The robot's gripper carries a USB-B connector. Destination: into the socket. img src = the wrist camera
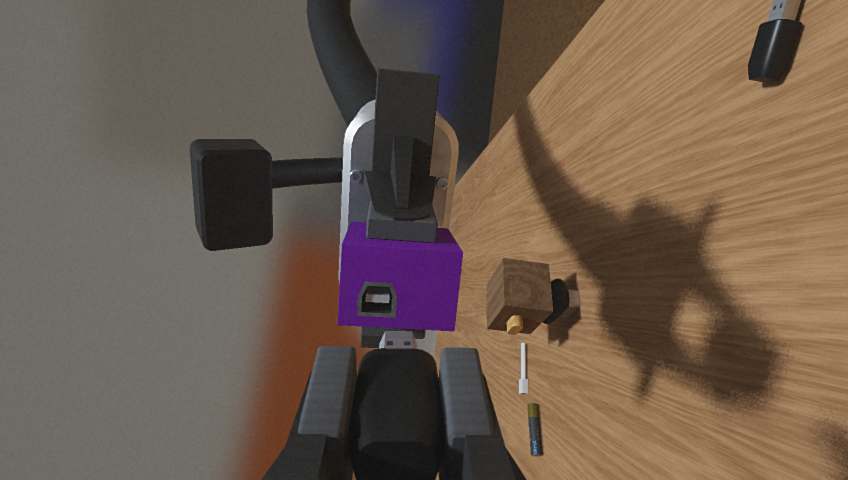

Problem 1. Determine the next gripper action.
Swing the USB-B connector's rear end 2° to the near side, pivoting on its tip. Turn it 3° clockwise, as seen from its rear end. Shift the USB-B connector 5.0 mm left. Then push it straight in.
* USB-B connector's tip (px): [398, 346]
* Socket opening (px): [377, 299]
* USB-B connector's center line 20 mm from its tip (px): [397, 402]
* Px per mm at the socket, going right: 3.7
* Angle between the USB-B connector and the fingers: 13°
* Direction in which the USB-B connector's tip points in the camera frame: [-0.04, -0.25, 0.97]
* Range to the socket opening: 12.7 cm

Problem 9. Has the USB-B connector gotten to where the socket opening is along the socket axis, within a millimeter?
No
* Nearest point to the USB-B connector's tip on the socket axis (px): [374, 344]
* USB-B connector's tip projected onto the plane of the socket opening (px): [396, 301]
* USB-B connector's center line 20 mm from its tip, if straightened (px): [400, 398]
